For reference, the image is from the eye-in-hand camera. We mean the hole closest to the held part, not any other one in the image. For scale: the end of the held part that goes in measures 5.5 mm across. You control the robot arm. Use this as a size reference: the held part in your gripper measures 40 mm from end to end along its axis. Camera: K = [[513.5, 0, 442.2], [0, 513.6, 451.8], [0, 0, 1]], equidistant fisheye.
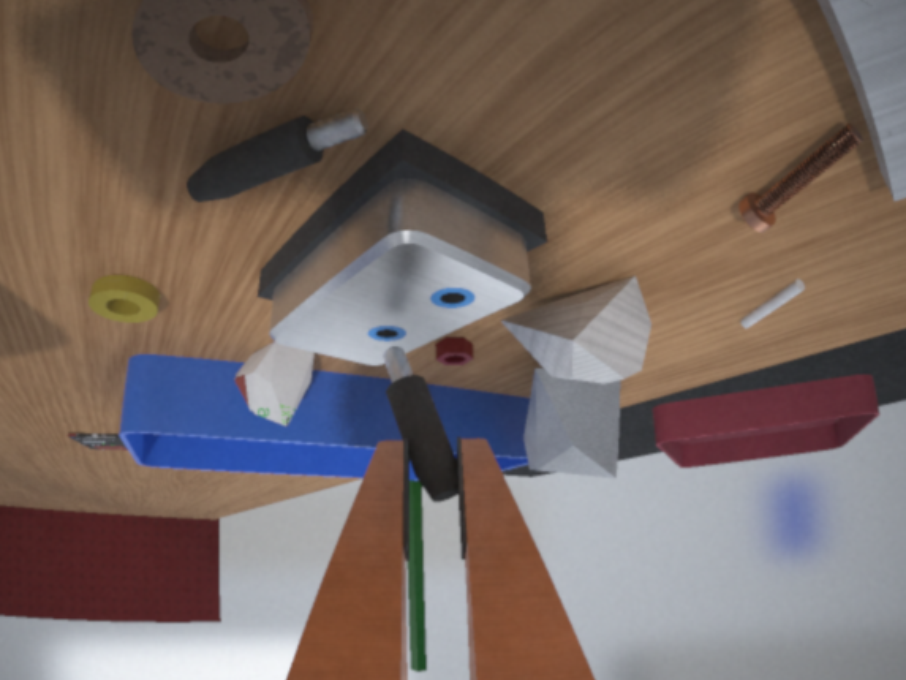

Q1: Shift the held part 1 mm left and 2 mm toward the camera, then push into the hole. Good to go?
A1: No. That move goes the wrong way. Tilt the held part's tail end 17° left and 13° away from the camera, pivoting on its tip. Shift the held part 1 mm left and 2 mm away from the camera. Then guide it straight in.
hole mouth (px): [387, 333]
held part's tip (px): [392, 351]
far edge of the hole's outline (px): [387, 338]
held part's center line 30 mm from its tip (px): [431, 456]
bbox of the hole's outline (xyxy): [375, 329, 398, 338]
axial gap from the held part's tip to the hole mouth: 6 mm
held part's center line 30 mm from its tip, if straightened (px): [392, 470]
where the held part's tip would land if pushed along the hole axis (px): [392, 330]
